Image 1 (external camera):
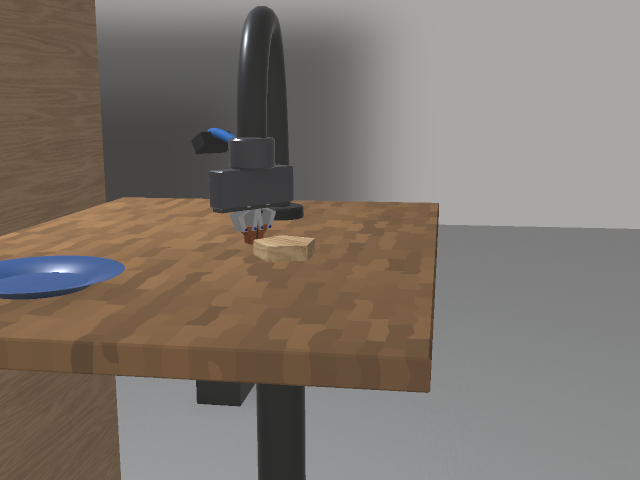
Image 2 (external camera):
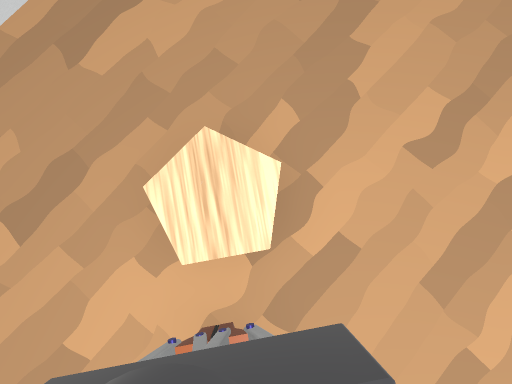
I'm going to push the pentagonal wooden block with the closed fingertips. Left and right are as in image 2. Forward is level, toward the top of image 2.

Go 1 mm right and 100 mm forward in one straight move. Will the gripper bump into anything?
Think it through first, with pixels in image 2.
Path of the gripper's tip: (219, 338) to (222, 176)
Height above the table: 4 mm to 4 mm
After 39 mm, a finger hits the pentagonal wooden block at (182, 264).
Answer: Yes.
